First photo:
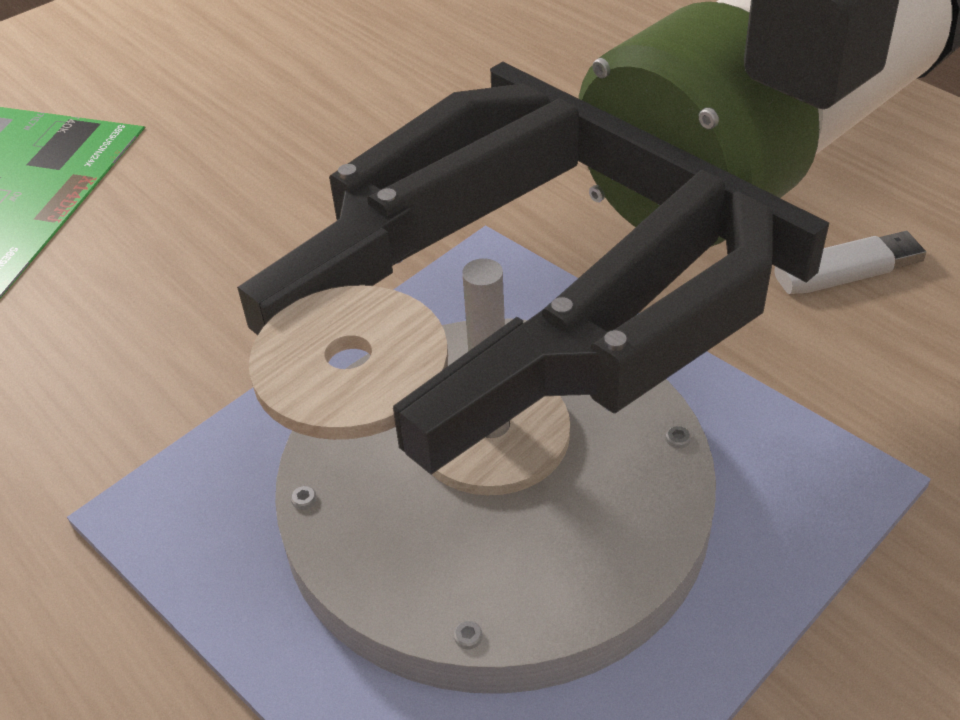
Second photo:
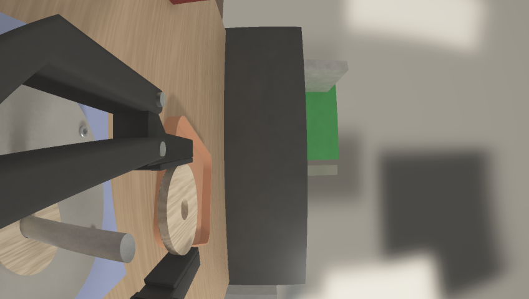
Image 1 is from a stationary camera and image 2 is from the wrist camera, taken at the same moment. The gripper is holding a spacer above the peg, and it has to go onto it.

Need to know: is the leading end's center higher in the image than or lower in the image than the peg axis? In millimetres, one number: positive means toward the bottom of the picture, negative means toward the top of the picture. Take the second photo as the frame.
-16.7

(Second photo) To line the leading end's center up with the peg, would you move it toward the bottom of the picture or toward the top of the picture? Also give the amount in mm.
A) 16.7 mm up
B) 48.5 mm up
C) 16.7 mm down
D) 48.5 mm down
C

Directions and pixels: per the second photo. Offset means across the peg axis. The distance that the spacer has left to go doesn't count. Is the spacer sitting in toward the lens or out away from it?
out

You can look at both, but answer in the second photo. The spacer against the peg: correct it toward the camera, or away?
toward the camera
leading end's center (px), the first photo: (350, 365)
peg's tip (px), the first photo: (482, 271)
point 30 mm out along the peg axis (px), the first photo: (476, 168)
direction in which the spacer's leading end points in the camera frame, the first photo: [0.05, 0.70, 0.71]
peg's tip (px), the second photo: (128, 248)
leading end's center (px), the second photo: (176, 208)
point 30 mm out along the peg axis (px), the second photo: (219, 257)
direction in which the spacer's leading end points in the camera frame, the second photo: [-1.00, 0.01, 0.01]
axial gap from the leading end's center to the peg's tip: 1.5 mm
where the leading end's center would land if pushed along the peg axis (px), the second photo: (173, 208)
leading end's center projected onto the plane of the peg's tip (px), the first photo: (351, 370)

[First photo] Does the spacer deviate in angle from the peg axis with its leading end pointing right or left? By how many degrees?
0°

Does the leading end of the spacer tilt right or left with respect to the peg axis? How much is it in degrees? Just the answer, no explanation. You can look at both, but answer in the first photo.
0°
